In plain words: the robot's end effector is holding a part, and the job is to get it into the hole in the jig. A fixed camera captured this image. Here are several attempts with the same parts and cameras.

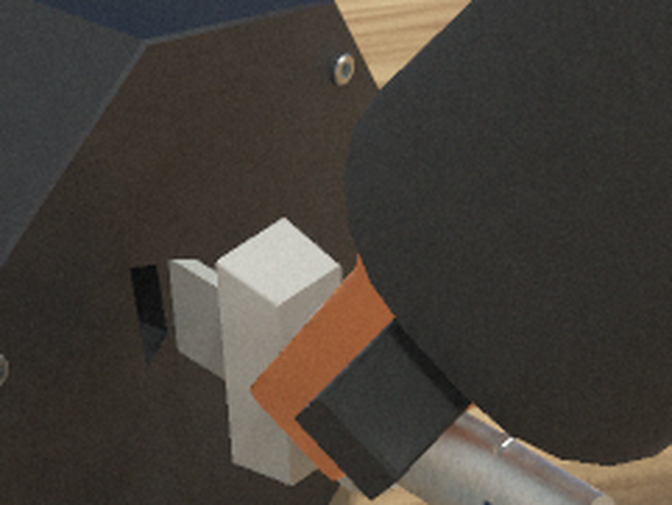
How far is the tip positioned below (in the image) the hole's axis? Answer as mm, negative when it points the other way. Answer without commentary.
-3
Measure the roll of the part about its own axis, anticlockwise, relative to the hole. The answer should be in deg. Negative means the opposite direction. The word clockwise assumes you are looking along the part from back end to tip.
-2
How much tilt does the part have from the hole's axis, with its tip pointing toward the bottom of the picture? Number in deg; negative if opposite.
-8
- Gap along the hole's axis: 6 mm

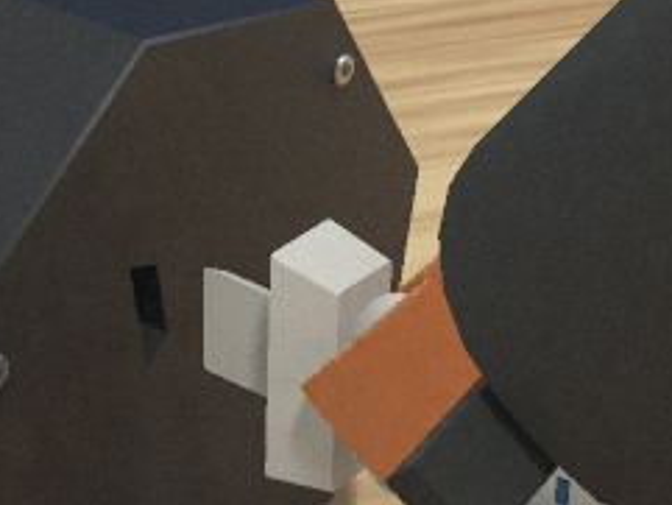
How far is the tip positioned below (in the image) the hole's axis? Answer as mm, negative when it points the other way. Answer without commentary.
-3
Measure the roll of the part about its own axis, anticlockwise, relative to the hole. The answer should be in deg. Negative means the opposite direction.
-10
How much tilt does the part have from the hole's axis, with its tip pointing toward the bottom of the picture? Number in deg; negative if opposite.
-2
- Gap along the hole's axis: 11 mm

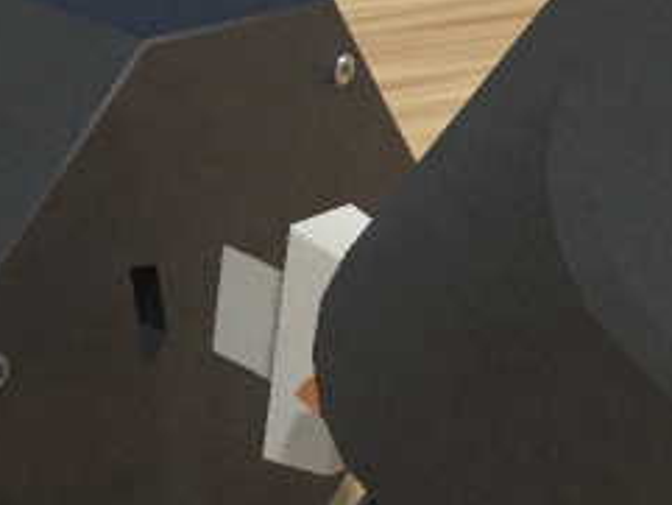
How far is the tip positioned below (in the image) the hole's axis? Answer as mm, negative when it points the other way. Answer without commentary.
-6
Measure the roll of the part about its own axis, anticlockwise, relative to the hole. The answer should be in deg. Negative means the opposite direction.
-18
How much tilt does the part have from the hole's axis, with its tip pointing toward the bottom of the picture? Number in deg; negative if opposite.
-4
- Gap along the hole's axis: 9 mm

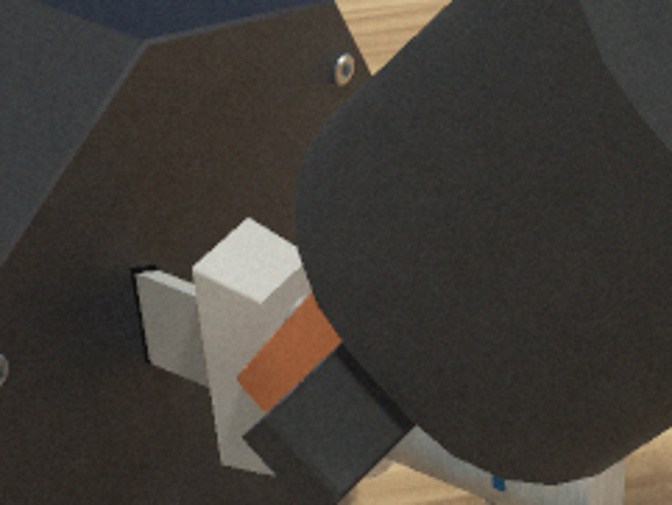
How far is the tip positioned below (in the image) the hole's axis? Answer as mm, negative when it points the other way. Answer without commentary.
0
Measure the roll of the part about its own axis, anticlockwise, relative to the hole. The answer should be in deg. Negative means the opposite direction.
0
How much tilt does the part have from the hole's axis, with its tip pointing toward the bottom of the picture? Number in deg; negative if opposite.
0
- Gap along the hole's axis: 0 mm

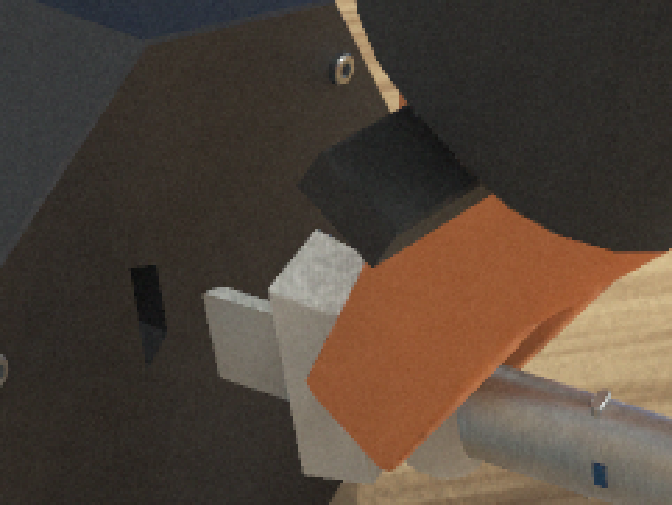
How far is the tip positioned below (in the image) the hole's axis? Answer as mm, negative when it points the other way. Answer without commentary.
-1
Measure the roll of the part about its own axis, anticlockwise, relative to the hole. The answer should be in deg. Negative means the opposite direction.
5
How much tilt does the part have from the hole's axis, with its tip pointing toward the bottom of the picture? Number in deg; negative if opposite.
4
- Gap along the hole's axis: 12 mm

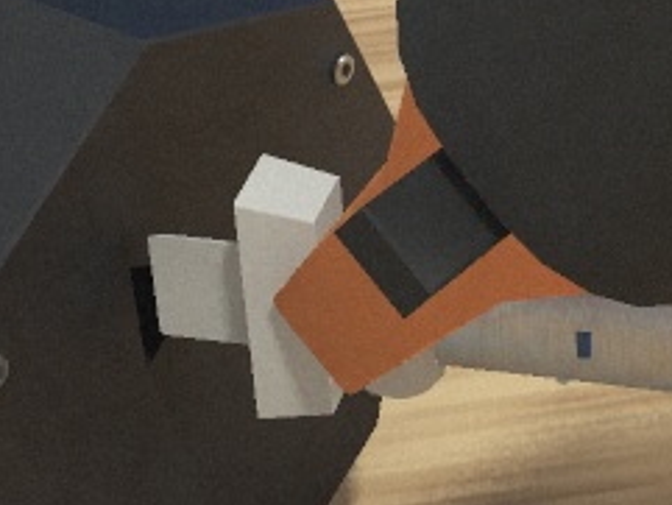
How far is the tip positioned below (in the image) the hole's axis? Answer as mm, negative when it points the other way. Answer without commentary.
-4
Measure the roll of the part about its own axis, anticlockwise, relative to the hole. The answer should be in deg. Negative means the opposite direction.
-5
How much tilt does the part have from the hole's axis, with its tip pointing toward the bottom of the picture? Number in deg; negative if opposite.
14
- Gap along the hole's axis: 3 mm

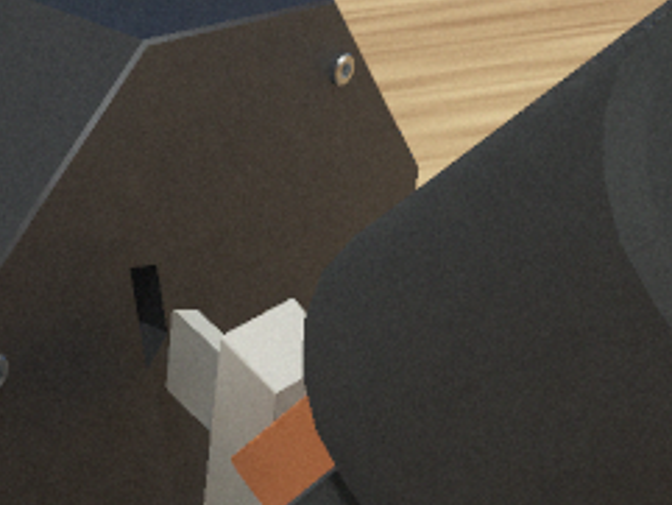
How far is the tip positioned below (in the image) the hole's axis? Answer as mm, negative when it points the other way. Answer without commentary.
3
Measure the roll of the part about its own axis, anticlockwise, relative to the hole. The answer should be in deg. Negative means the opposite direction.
-2
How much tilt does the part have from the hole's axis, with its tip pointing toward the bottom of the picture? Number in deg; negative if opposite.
-18
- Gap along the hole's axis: 5 mm

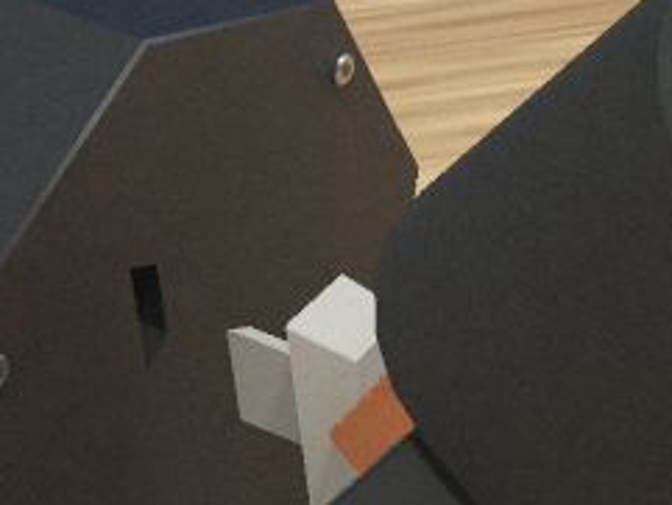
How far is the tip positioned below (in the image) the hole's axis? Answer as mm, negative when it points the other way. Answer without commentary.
2
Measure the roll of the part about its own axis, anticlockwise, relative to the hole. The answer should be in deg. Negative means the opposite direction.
0
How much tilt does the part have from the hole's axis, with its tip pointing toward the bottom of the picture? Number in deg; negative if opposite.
0
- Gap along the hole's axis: 15 mm
